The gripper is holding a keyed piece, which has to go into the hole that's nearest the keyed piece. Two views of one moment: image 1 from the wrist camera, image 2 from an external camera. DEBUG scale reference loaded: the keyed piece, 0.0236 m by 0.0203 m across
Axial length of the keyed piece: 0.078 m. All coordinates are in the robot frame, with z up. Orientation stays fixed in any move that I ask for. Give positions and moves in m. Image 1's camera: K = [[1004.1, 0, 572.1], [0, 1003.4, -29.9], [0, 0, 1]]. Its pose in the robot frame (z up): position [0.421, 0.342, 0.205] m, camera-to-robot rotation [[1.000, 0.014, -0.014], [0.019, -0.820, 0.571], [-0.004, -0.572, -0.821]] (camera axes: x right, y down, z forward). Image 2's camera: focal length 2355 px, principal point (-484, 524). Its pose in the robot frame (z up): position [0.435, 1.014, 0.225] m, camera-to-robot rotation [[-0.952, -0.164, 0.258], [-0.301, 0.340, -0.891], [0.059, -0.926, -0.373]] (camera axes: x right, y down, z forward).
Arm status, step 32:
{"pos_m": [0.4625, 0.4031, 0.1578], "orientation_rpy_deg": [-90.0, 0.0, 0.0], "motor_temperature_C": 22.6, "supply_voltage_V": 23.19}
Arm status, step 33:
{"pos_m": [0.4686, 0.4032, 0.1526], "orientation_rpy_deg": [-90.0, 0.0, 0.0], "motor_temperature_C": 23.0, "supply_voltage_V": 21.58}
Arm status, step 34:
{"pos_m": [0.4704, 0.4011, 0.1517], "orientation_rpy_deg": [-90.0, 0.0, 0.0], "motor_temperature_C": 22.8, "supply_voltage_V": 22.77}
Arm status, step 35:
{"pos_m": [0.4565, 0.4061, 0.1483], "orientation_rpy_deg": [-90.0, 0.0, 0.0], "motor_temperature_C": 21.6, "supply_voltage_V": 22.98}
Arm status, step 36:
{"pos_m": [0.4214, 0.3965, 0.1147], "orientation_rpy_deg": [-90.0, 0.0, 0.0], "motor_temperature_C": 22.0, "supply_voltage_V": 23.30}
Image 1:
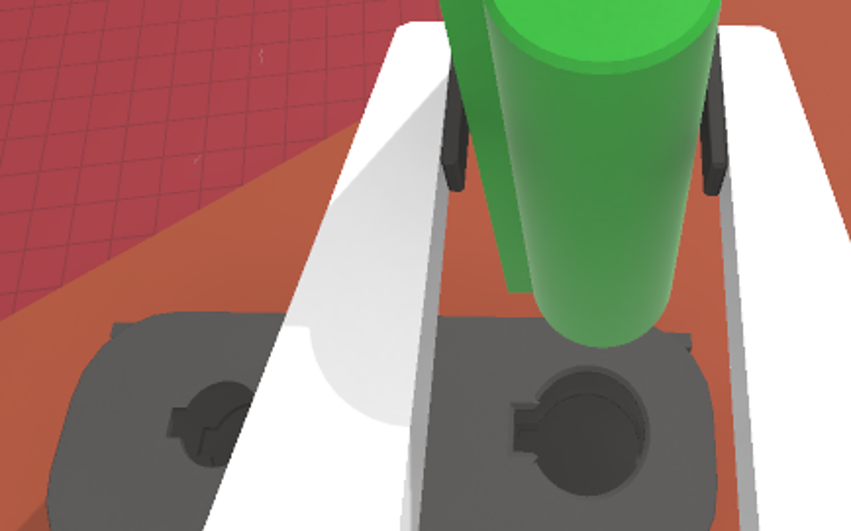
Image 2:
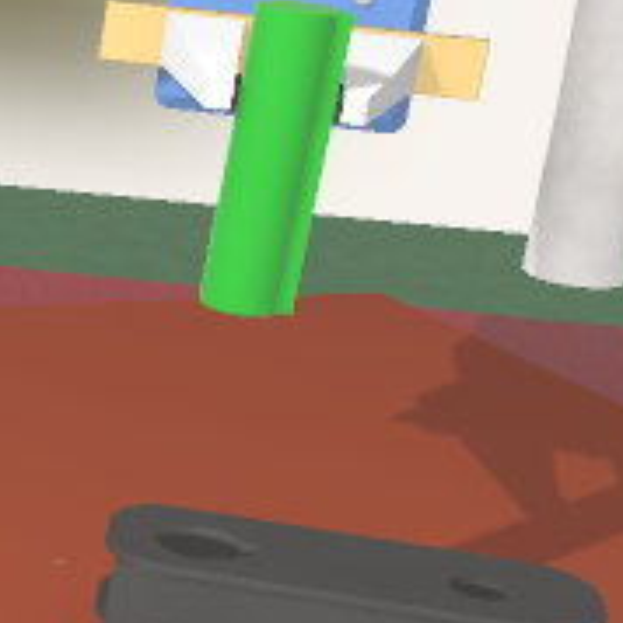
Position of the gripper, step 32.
[0.4625, 0.4031, 0.1578]
